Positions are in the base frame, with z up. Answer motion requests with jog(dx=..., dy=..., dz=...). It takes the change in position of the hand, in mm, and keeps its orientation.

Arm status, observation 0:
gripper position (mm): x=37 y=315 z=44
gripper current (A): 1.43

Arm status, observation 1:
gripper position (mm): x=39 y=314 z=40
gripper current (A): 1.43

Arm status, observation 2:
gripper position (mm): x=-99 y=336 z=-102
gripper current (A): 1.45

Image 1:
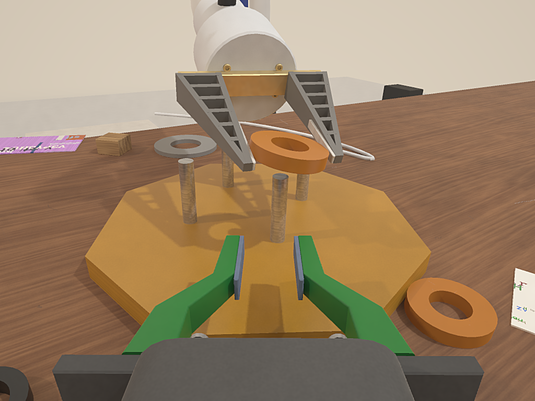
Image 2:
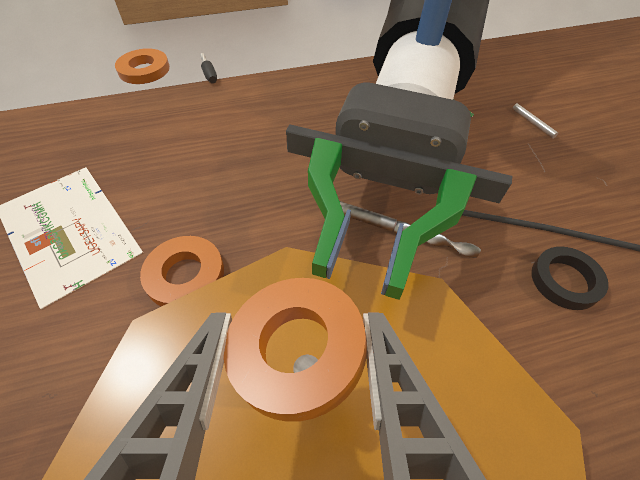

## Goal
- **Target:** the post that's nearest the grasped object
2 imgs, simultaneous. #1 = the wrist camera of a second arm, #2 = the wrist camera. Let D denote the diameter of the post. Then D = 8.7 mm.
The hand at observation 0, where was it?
x=37 y=315 z=44
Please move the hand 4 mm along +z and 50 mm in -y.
jog(dx=0, dy=-50, dz=4)
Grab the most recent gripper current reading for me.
1.45 A
